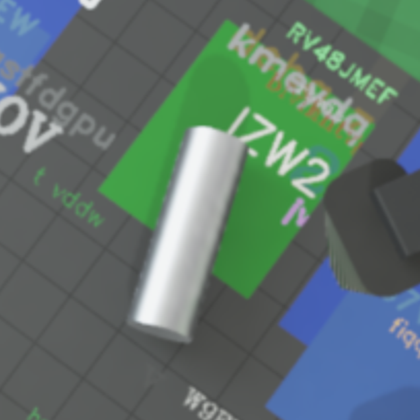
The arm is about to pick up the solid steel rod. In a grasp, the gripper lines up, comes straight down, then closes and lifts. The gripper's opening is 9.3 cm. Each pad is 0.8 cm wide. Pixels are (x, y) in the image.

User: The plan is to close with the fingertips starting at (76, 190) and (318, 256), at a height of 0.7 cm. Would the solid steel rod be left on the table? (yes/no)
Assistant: no
